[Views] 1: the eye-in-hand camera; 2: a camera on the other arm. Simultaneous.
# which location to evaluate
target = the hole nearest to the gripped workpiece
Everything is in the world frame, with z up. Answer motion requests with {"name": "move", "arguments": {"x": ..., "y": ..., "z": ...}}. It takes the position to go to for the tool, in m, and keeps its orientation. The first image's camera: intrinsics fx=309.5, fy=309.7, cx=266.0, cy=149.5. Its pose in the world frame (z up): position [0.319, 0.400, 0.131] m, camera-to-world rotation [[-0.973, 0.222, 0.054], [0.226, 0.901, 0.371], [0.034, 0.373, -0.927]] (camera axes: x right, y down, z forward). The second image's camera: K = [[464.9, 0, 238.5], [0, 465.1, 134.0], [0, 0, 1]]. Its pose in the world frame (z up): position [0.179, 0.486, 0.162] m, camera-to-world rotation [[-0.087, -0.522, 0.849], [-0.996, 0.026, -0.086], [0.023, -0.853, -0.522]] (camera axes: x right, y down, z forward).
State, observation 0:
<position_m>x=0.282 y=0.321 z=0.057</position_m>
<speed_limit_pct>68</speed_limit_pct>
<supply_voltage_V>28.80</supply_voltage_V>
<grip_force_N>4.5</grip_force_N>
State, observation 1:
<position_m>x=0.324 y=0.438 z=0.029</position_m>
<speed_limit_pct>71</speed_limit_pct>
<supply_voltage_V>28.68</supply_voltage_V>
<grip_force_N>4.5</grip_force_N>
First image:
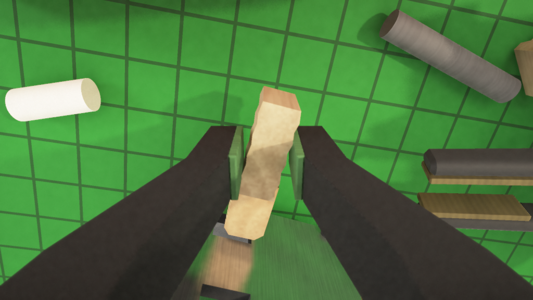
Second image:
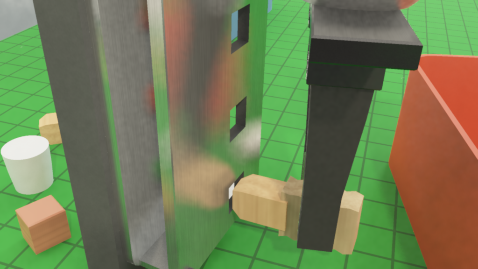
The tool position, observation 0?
x=0.282 y=0.321 z=0.057
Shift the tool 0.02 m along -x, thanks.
{"name": "move", "arguments": {"x": 0.304, "y": 0.438, "z": 0.029}}
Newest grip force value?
4.5 N
